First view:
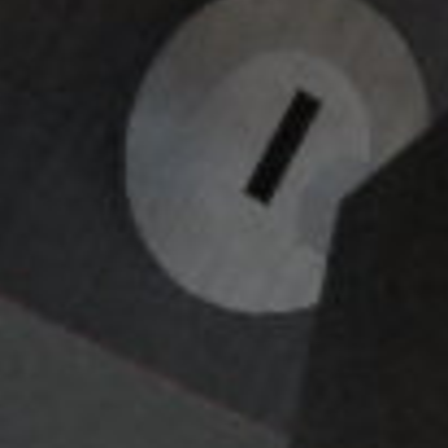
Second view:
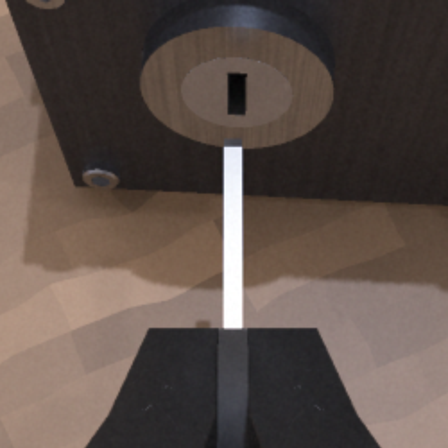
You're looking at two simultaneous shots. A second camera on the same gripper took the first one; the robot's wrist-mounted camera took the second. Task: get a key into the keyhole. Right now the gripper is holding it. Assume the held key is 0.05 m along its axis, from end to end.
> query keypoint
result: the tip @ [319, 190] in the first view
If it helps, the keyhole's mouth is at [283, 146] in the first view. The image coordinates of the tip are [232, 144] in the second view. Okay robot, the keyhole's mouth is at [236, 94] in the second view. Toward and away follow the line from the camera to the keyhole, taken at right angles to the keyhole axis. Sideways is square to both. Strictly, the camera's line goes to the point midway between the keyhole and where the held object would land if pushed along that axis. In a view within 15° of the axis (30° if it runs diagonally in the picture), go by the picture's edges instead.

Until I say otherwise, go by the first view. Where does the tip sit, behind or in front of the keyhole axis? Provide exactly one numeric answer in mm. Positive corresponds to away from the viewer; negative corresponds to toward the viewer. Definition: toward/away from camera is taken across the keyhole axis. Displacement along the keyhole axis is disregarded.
0
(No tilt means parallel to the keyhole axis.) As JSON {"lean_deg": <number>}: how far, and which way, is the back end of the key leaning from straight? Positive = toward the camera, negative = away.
{"lean_deg": 3}
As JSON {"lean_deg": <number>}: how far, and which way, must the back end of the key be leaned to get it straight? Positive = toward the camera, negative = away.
{"lean_deg": -3}
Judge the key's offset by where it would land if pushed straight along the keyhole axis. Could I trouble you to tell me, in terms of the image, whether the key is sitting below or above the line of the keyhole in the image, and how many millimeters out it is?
Below, 2 mm
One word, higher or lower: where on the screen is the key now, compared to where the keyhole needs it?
lower
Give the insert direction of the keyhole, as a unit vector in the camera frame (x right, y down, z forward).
[-0.52, -0.06, 0.85]
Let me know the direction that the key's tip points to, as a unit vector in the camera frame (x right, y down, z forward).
[-0.48, -0.03, 0.88]
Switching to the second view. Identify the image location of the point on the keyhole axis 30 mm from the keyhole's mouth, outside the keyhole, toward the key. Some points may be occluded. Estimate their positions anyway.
[223, 314]
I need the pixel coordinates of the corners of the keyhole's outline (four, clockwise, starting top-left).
[227, 72], [246, 73], [245, 115], [227, 114]
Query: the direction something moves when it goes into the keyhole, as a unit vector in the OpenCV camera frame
[0.06, -0.97, 0.22]
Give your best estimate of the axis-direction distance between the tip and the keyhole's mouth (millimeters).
8
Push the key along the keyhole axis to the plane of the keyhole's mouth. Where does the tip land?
[236, 84]
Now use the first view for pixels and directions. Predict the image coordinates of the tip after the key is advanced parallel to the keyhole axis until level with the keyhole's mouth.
[270, 170]
